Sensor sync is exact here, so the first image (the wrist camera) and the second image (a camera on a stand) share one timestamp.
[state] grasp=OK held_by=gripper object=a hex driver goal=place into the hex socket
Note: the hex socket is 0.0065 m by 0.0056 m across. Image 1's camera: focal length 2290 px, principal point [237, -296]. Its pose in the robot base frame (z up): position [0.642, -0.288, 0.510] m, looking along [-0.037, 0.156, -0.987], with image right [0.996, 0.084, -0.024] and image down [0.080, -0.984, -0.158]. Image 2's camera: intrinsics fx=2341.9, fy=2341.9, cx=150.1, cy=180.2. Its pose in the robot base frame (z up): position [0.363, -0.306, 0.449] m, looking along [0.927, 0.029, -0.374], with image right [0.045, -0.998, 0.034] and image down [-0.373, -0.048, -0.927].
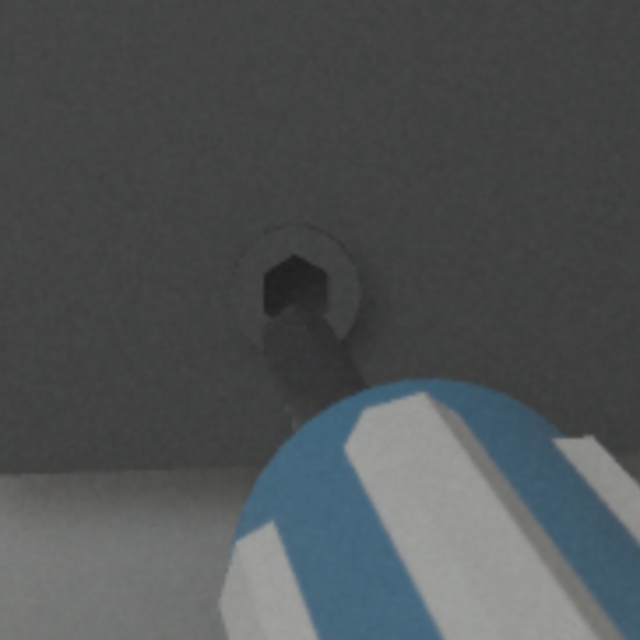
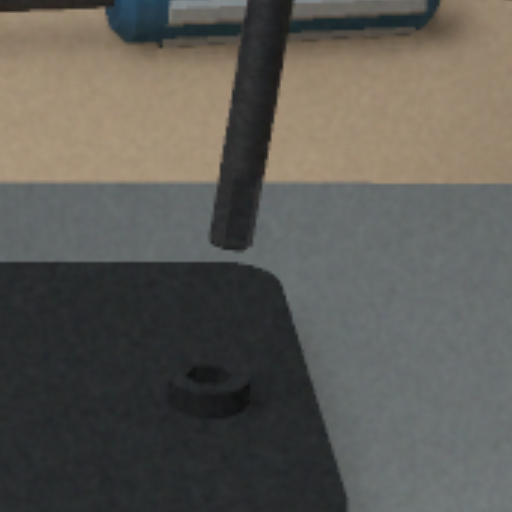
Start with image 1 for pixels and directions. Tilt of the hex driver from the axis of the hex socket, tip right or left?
Left
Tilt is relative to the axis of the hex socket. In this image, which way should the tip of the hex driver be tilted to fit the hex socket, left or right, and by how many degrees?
Right, 7 degrees
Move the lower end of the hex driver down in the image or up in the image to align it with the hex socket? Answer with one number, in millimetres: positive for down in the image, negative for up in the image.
-1.9
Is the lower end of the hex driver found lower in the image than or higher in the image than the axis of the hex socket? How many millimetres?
1.9 mm lower
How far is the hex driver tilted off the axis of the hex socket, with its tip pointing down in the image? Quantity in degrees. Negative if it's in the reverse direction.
-7
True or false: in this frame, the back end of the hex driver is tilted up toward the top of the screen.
False
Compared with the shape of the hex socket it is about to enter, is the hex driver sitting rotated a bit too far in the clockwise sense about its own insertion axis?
No
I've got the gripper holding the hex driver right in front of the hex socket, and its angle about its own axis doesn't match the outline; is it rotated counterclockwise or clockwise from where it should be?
It's rotated 5° counterclockwise from where it should be.
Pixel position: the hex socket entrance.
[295, 292]
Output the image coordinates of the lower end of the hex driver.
[295, 340]
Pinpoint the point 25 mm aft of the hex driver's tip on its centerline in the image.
[343, 430]
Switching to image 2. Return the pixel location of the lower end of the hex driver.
[229, 245]
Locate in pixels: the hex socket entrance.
[209, 374]
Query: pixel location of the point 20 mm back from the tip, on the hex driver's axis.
[254, 97]
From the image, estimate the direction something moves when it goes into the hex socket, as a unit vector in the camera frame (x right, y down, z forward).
[-0.03, 0.93, 0.37]
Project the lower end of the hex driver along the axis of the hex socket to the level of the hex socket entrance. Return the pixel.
[223, 375]
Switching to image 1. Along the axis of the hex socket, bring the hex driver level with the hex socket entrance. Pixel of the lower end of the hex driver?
[295, 315]
